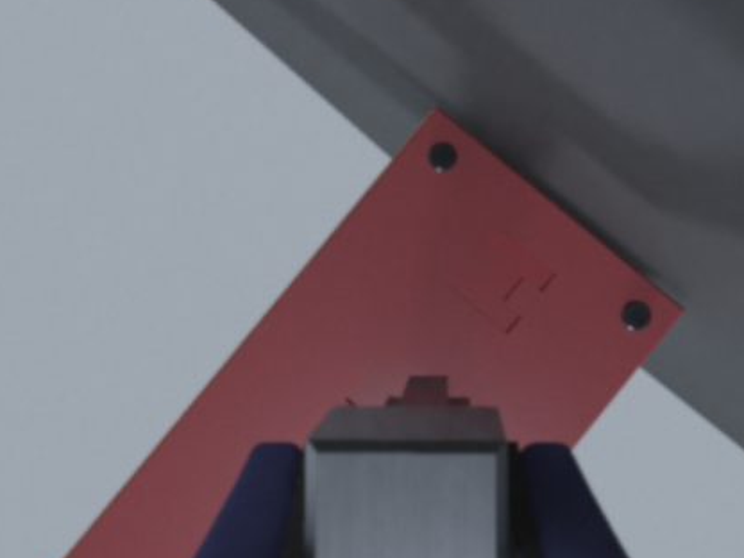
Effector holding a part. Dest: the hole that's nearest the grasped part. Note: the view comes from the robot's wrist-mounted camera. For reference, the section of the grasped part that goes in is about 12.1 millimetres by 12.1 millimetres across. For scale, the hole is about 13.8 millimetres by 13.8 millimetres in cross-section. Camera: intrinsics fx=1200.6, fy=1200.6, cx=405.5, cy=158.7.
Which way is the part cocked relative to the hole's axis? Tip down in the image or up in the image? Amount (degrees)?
Down, 2°

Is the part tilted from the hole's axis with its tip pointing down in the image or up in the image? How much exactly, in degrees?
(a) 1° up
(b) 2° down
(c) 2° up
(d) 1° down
b

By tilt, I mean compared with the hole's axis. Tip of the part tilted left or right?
Right

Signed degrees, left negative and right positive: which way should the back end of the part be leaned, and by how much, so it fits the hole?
+2°

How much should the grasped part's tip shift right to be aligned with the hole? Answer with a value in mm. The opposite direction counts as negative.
-5.0

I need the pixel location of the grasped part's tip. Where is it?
[429, 416]

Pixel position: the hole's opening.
[395, 410]

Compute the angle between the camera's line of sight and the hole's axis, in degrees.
9°

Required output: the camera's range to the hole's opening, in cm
18.5 cm

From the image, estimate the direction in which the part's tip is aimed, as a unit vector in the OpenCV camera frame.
[0.04, 0.08, 1.00]

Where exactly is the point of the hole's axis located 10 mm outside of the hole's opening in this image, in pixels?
[394, 421]

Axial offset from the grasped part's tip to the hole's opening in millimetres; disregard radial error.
Unclear from nearly end-on: about 0 to 17 mm. A side view would help.

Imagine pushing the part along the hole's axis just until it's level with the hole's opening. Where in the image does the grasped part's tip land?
[428, 414]
